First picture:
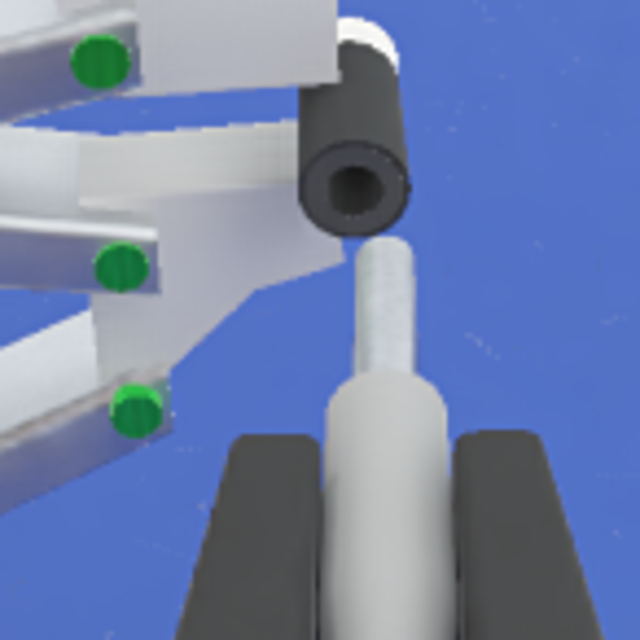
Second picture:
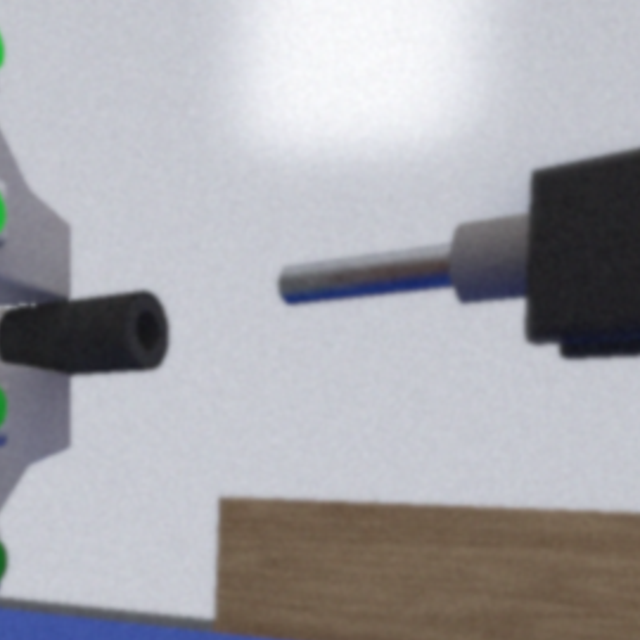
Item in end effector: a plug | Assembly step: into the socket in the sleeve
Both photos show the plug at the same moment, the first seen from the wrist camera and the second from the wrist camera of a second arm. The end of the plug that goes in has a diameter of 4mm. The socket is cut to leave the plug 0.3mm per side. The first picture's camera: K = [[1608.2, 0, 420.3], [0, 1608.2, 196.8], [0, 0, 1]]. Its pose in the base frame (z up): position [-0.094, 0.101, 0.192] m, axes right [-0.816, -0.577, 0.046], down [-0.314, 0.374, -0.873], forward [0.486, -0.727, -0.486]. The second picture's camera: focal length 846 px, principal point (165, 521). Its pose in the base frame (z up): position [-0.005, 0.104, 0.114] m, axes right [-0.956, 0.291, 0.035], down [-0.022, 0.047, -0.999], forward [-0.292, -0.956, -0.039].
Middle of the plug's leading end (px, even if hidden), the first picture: (385, 256)
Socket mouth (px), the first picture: (354, 190)
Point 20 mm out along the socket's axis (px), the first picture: (361, 335)
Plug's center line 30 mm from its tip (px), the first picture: (387, 559)
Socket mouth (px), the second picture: (147, 330)
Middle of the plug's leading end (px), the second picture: (283, 286)
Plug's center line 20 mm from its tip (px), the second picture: (486, 261)
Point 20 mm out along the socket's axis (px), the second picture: (314, 314)
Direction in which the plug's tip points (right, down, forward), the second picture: [-0.80, -0.05, 0.59]
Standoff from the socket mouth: 1.56 cm
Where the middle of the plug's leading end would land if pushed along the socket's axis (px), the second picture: (156, 301)
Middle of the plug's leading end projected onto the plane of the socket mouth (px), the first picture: (376, 151)
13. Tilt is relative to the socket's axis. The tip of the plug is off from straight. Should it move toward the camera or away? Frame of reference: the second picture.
toward
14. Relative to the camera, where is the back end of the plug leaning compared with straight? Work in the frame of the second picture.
Toward the camera
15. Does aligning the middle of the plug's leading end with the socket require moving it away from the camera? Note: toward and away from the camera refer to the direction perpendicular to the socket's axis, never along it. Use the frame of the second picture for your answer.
No
